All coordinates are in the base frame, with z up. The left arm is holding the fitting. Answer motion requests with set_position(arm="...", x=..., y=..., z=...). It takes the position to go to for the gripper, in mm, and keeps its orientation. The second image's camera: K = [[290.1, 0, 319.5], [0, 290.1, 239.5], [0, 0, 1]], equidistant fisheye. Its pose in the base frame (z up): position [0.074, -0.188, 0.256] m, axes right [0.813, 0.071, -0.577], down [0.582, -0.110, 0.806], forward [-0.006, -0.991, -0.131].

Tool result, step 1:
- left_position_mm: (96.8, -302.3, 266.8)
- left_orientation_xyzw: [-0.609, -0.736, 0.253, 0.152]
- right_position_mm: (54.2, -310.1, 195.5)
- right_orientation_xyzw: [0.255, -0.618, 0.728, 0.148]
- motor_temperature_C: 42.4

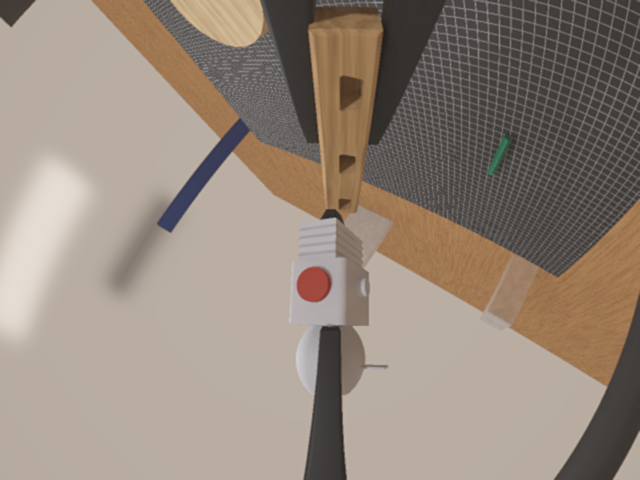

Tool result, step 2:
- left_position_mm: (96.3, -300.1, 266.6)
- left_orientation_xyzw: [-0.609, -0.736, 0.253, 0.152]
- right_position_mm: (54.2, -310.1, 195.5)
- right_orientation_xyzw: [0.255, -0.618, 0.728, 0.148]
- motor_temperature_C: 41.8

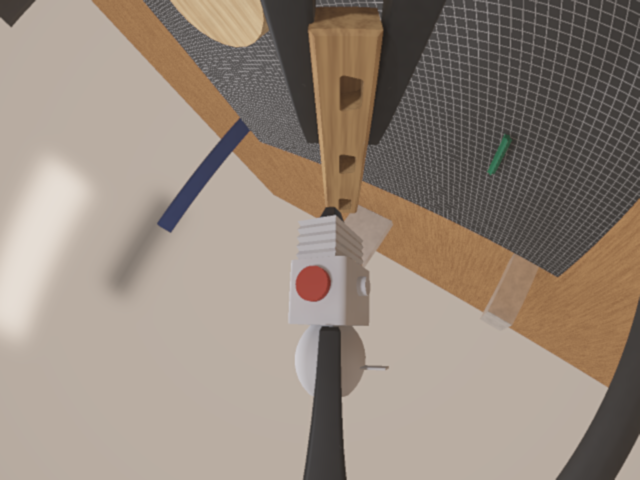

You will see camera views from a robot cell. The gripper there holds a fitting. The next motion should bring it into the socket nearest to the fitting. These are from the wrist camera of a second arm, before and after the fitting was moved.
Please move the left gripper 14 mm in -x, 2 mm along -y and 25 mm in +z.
set_position(arm="left", x=82.3, y=-302.1, z=291.6)

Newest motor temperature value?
41.8 C

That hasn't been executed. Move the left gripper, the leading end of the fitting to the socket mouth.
set_position(arm="left", x=89.0, y=-301.6, z=244.8)
